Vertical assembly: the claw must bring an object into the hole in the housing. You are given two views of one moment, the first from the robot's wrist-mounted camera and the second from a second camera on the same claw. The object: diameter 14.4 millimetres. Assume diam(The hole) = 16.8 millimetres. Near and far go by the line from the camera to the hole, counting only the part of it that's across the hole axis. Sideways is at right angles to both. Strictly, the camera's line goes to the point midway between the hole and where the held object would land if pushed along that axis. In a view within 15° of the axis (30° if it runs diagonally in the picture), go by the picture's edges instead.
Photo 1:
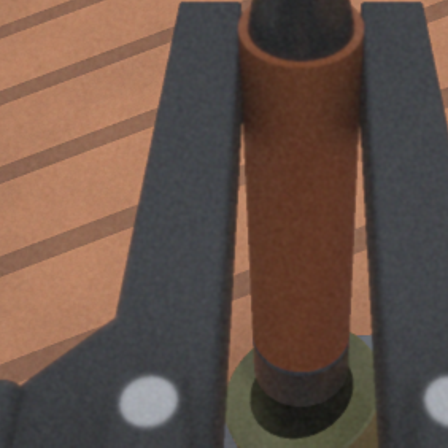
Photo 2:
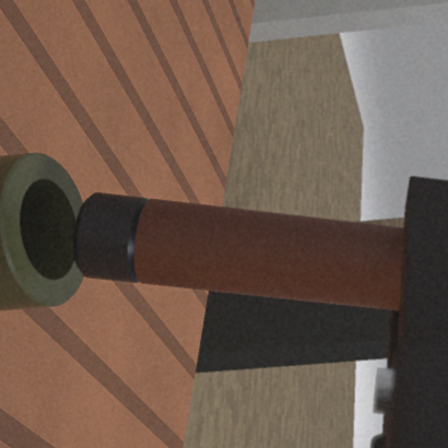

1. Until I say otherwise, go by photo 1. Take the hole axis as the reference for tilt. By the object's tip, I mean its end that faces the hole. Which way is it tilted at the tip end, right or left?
left
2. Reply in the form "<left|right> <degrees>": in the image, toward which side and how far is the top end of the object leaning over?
right 14
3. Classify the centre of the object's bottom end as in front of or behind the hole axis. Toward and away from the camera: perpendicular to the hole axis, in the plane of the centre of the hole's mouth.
in front
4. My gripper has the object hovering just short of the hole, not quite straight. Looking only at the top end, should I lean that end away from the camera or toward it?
Away from the camera.
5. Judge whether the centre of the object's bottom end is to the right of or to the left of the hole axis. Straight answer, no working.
right
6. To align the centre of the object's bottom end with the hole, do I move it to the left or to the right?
left
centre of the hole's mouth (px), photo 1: (301, 390)
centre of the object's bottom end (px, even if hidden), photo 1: (301, 369)
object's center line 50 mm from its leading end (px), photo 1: (301, 133)
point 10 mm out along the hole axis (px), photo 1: (284, 353)
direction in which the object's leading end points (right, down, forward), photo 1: [0.00, 0.76, 0.65]
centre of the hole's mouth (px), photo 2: (50, 229)
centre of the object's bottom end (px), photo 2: (87, 234)
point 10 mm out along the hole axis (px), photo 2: (108, 224)
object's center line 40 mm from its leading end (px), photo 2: (328, 261)
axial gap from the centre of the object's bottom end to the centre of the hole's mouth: 5.8 mm
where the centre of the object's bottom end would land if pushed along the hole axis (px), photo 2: (53, 237)
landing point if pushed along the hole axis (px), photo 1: (310, 390)
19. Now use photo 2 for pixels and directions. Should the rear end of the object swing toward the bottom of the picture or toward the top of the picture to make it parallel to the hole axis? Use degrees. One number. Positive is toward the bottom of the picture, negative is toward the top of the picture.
-12
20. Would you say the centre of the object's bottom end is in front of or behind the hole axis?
behind
